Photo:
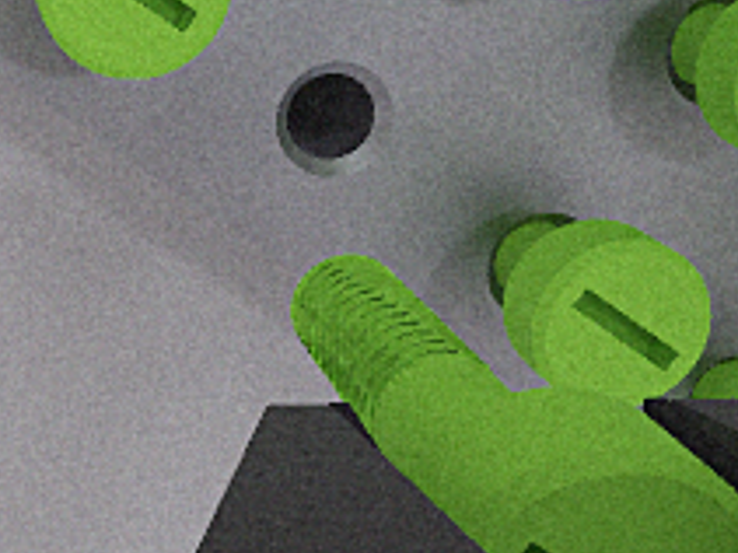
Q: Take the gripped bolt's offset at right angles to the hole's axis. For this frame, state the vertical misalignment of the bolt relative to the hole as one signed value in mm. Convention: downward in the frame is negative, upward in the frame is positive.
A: -8.2 mm

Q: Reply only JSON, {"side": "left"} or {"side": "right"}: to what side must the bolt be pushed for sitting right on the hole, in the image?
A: {"side": "right"}
